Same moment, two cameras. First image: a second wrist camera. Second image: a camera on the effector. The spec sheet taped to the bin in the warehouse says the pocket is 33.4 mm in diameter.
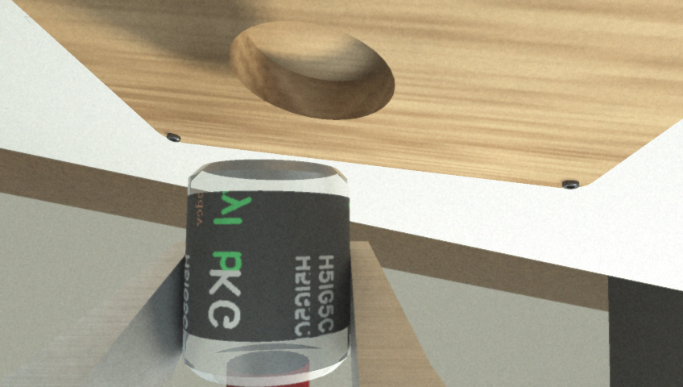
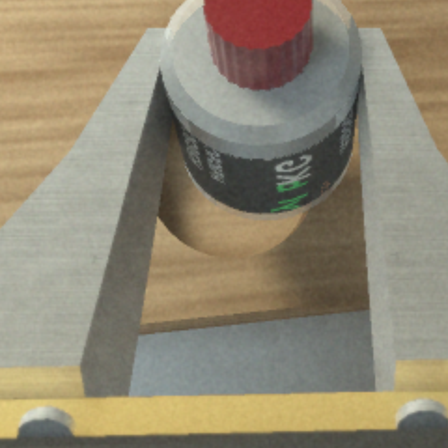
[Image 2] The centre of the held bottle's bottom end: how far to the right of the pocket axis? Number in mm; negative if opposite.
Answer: 4.1

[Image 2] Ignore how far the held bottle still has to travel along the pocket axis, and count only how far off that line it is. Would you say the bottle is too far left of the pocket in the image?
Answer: No

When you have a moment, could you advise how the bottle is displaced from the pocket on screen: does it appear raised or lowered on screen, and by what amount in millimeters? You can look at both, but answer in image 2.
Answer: Raised, 1.1 mm

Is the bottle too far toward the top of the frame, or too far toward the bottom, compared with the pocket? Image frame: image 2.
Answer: Too far toward the top

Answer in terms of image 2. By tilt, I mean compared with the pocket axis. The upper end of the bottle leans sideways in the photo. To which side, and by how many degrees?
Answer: Left, 9.5°

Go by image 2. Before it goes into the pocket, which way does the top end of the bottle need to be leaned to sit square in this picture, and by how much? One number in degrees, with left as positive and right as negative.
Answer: -9.5°

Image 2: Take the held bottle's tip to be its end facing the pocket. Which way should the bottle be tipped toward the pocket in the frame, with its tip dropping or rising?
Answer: rising
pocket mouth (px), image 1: [312, 79]
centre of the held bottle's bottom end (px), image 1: [271, 171]
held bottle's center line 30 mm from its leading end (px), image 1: [269, 333]
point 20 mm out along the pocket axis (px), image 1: [292, 171]
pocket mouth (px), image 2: [233, 170]
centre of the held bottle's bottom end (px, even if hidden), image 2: [268, 143]
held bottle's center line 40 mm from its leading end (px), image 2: [260, 28]
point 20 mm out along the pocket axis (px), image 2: [244, 149]
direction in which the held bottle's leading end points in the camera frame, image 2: [-0.04, 0.51, 0.86]
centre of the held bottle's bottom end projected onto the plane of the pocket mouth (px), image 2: [254, 165]
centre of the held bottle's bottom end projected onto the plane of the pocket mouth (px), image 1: [292, 79]

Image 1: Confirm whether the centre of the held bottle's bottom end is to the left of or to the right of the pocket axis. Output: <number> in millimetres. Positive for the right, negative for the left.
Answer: -3.9

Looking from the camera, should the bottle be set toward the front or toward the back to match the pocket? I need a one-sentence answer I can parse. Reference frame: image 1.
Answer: It should be set toward the front.

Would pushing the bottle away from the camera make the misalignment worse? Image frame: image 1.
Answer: Yes
